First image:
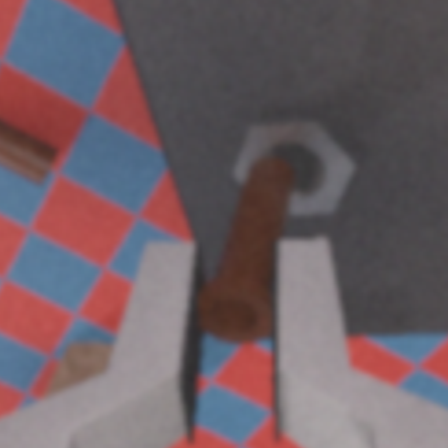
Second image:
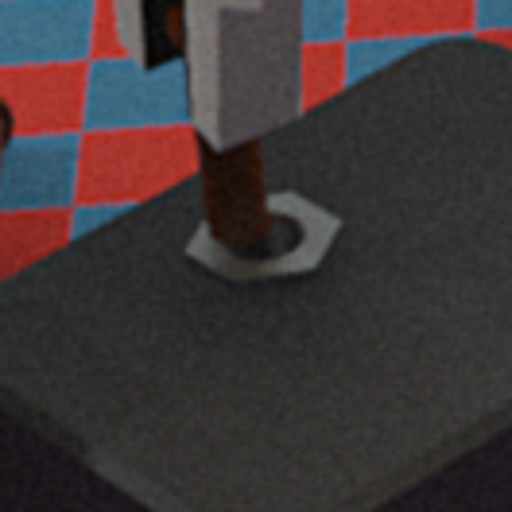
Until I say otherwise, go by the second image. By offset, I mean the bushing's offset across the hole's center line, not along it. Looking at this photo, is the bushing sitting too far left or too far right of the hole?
It's sitting too far left.
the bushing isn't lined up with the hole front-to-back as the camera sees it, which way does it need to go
forward, toward the camera
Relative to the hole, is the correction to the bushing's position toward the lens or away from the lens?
Toward the lens
